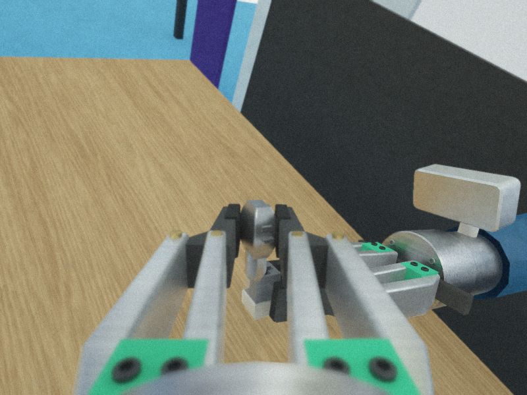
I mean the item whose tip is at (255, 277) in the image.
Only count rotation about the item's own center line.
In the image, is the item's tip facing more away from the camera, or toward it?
away
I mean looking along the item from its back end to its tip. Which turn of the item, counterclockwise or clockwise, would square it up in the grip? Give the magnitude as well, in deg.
clockwise, 24°
